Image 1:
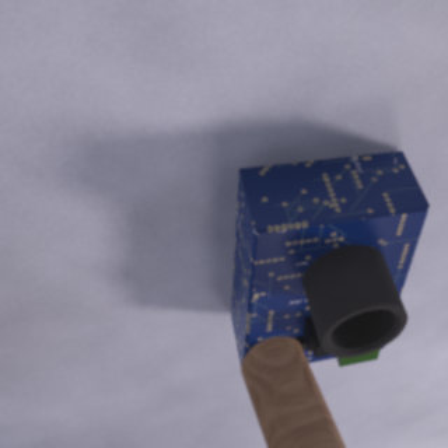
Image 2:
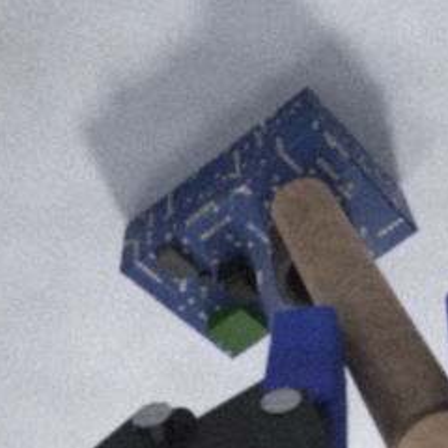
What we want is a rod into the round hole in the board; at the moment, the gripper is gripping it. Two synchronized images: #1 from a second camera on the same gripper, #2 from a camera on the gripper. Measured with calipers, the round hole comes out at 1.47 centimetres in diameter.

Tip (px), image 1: (270, 356)
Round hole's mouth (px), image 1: (364, 332)
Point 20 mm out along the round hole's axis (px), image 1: (396, 423)
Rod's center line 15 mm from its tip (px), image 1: (297, 426)
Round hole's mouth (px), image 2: (320, 278)
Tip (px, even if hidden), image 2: (300, 202)
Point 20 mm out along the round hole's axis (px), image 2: (335, 347)
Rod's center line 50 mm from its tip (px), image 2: (410, 398)
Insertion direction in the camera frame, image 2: [-0.15, -0.48, 0.86]
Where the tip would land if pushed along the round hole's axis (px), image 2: (296, 180)
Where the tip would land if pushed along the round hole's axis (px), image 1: (261, 320)

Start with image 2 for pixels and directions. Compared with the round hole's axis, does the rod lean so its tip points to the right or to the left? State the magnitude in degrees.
Left, 11°

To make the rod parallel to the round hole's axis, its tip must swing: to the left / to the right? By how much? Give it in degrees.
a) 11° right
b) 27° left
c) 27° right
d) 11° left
a

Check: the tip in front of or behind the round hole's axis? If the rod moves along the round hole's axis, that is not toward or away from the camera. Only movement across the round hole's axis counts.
In front

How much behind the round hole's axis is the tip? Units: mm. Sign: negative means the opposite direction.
-26.0

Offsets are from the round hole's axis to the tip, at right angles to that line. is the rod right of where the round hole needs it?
no

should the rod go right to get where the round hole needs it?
yes

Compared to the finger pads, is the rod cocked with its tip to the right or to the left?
Left

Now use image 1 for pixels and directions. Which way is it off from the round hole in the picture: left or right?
Left

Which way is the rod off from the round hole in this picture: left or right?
left
